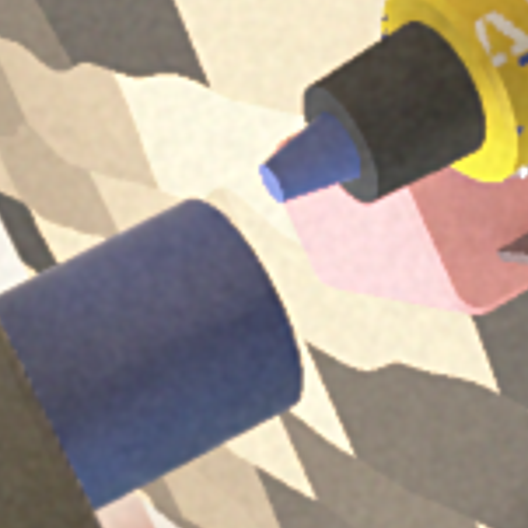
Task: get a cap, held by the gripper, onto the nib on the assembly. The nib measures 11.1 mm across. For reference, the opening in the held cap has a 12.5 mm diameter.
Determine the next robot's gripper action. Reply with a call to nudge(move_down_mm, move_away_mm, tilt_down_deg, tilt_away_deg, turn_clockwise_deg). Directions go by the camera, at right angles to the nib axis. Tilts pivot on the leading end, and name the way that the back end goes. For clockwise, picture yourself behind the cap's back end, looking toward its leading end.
nudge(-6.3, 11.3, 2, 2, 0)

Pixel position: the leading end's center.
(243, 301)

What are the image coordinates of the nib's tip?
(270, 184)

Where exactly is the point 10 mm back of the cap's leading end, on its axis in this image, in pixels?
(114, 368)

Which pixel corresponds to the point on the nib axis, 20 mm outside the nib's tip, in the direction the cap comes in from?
(39, 315)

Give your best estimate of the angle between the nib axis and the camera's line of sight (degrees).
72

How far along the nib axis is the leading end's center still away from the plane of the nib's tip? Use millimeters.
9.4 mm

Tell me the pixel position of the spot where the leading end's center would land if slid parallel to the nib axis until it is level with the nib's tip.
(359, 235)

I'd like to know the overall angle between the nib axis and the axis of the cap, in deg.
3
